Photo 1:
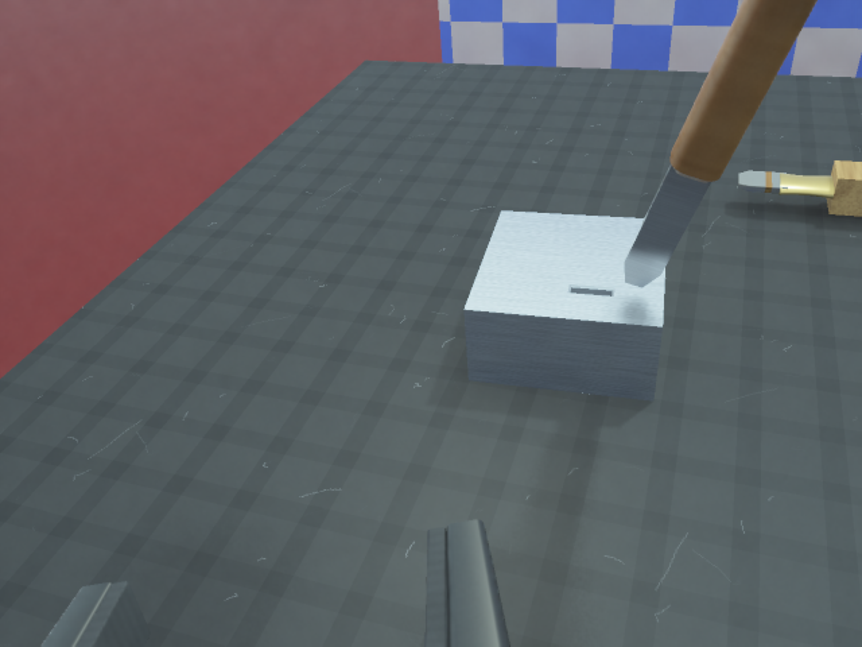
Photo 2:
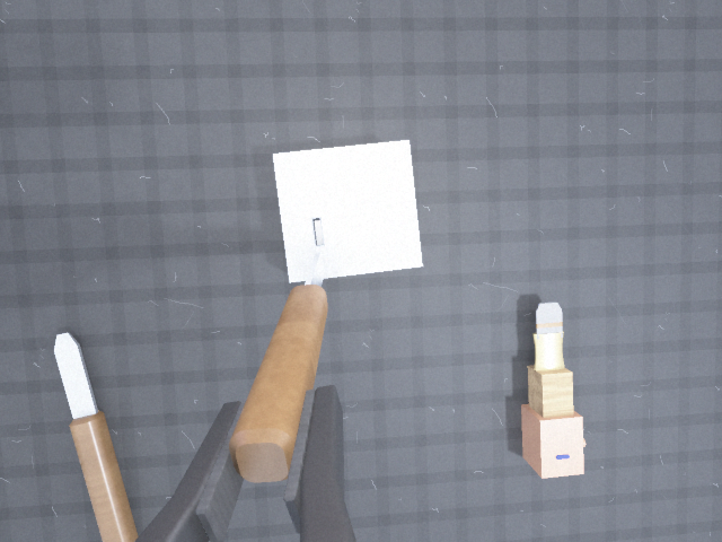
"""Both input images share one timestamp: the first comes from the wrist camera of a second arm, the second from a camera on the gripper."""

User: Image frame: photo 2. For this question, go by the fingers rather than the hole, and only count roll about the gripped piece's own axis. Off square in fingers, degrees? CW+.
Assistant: +7°
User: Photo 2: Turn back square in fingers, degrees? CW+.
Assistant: -7°
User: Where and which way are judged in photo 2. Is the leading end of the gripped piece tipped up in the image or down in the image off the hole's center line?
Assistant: Up
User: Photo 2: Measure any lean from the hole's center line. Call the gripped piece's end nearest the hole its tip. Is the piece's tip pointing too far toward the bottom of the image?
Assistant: No
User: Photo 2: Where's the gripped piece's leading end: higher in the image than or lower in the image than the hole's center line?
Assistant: Lower
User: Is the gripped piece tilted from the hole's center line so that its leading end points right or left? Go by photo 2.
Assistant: Right
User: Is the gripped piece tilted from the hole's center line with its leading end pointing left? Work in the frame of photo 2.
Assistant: No
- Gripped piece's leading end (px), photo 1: [633, 284]
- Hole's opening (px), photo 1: [591, 290]
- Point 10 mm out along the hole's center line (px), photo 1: [592, 265]
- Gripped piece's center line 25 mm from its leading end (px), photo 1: [662, 227]
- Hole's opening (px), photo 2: [317, 231]
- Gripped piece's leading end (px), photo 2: [321, 259]
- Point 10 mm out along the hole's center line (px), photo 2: [317, 231]
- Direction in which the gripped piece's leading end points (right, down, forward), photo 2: [0.01, -0.37, 0.93]
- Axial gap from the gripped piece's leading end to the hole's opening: 0.37 cm
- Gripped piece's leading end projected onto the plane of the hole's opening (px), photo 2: [321, 258]
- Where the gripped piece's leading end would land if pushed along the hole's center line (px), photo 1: [633, 293]
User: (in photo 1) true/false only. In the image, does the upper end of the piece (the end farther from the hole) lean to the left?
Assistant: false
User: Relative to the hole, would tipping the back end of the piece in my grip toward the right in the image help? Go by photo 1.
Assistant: No
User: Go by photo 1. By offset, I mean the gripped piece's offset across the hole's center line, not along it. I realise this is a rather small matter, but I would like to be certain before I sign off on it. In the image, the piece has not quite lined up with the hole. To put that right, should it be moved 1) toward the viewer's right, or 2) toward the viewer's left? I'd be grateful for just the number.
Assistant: 2
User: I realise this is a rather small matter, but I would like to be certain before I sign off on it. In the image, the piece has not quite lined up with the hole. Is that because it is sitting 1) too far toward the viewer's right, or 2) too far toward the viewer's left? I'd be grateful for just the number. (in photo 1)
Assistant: 1
